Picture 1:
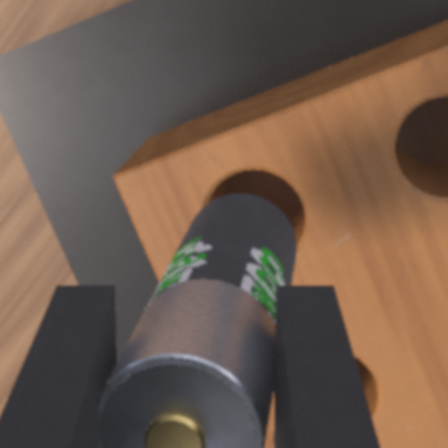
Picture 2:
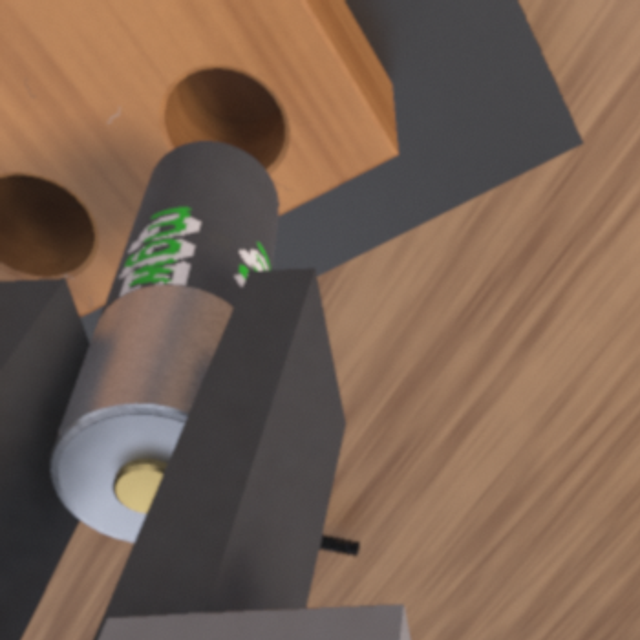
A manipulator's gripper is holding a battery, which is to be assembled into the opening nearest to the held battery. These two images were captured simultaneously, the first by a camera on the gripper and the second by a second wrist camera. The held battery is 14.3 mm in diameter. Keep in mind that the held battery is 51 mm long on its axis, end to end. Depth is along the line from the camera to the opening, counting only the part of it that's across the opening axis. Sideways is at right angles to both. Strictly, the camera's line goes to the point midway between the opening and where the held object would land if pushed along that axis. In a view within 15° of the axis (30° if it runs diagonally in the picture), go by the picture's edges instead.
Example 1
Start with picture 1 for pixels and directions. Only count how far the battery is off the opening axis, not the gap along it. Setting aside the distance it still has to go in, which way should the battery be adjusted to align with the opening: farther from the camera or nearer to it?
Farther
